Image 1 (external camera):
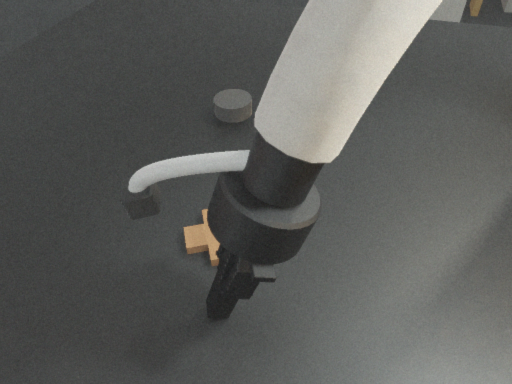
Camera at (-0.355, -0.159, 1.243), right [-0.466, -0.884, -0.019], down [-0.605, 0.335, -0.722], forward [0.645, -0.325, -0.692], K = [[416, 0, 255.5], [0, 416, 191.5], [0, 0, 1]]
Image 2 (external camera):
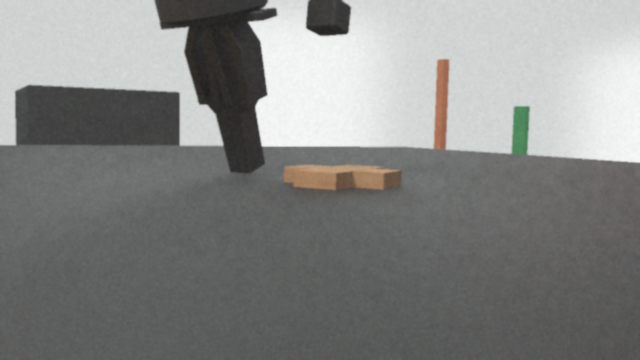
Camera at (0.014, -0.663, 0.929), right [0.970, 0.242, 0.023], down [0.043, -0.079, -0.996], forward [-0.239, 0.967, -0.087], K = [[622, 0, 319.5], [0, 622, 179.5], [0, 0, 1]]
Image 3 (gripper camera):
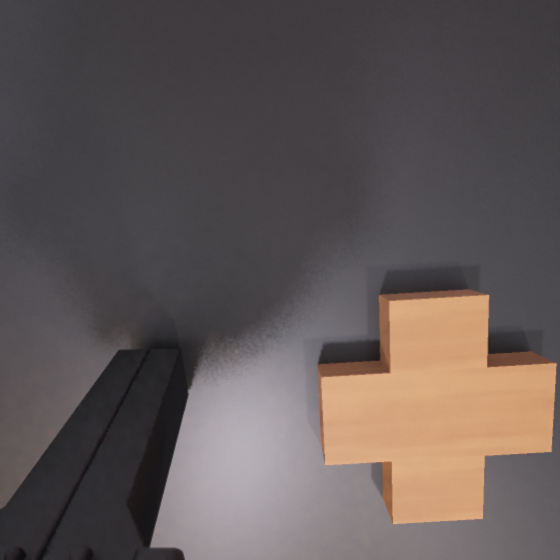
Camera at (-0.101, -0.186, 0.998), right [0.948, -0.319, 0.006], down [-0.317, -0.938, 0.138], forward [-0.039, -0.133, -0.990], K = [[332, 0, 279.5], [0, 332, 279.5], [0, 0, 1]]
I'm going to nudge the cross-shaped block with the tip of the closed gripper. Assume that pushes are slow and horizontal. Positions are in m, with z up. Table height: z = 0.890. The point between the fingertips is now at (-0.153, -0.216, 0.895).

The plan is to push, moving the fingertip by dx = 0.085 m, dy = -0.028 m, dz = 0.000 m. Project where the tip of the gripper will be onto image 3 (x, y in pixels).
(430, 369)

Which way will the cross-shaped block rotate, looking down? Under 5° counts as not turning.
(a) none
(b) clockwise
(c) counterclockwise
b
